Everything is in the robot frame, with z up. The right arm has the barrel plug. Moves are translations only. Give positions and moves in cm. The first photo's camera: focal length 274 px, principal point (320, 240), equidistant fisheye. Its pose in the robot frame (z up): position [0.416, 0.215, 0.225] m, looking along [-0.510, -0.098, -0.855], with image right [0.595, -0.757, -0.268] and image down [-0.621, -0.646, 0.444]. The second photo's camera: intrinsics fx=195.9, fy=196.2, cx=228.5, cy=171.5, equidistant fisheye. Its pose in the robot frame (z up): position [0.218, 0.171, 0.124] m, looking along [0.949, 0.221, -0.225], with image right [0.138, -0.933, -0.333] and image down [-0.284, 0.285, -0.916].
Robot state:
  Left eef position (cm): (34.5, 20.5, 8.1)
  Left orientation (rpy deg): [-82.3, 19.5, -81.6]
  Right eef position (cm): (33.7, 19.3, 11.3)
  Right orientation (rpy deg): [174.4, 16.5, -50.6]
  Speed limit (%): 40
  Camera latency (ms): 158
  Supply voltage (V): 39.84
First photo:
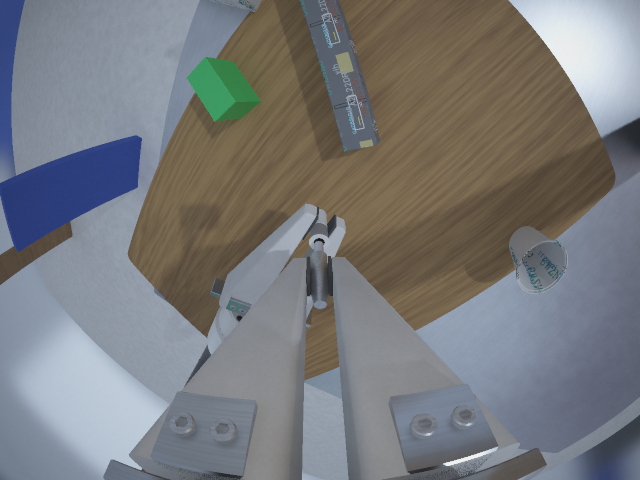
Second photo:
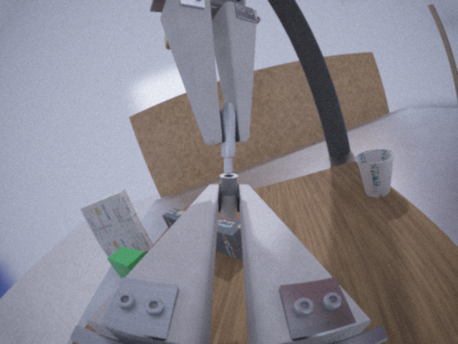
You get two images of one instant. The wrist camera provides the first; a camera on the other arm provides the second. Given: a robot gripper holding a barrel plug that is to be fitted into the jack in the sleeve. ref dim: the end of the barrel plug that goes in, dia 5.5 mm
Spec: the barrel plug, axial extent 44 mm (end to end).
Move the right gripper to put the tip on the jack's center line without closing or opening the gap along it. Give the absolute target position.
(33.7, 19.3, 11.3)
